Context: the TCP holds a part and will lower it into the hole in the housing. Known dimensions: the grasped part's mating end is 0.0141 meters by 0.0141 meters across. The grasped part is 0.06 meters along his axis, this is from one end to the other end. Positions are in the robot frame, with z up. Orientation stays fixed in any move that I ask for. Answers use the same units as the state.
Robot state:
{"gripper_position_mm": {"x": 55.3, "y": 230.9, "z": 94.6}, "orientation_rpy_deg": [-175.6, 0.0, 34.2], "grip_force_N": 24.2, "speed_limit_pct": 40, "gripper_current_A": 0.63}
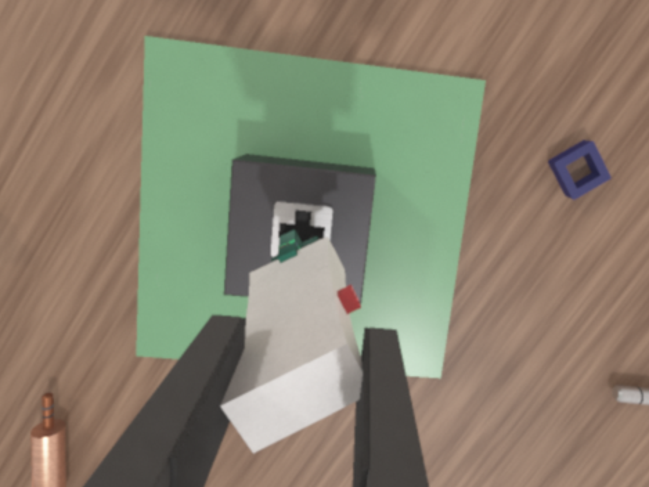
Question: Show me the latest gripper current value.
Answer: 0.63 A
